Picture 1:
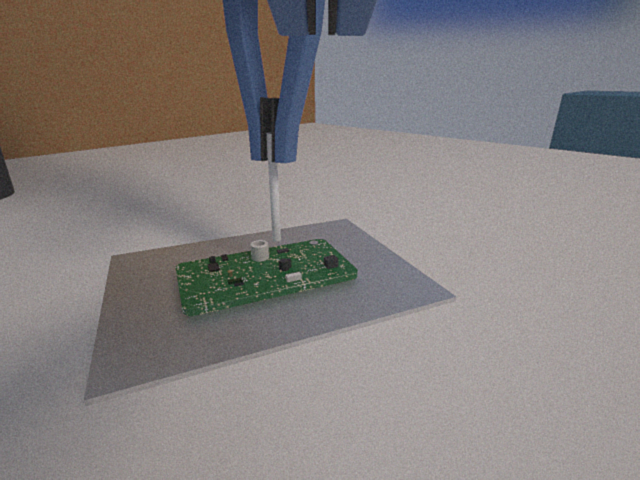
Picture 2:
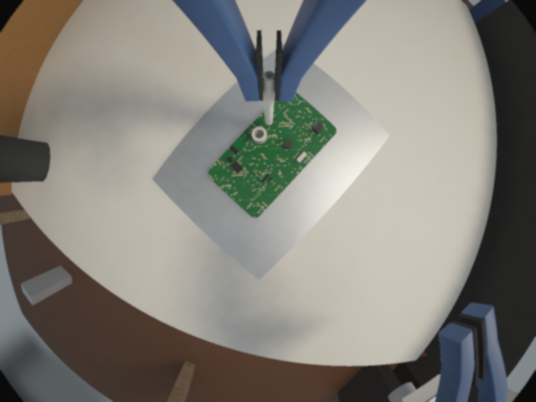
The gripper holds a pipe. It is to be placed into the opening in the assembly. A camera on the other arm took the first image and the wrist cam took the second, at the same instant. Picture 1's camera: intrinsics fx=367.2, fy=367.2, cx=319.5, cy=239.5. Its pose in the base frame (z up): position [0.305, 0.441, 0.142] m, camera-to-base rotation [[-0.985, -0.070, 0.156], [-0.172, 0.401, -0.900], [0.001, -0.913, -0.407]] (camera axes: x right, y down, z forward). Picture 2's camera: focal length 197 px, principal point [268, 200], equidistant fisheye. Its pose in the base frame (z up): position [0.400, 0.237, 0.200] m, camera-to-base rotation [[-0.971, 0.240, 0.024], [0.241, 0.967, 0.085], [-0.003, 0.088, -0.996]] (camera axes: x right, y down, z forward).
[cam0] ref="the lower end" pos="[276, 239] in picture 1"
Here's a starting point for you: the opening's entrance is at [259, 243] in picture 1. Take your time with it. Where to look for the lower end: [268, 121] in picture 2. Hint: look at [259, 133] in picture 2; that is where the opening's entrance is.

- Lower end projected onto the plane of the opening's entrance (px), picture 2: [268, 121]
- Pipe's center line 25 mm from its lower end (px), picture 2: [268, 112]
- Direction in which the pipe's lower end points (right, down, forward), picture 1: [0.00, 0.91, 0.41]
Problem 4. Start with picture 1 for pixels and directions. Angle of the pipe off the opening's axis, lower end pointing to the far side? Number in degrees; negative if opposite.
0
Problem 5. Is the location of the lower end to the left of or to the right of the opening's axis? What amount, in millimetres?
13.9 mm right
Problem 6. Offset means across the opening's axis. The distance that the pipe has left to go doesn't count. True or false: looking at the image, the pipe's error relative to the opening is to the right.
True
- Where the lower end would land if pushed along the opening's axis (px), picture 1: [276, 239]
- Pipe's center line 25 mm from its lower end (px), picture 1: [275, 210]
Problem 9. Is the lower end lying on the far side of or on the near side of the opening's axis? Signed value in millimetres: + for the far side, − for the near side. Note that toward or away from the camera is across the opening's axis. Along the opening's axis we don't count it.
5.2
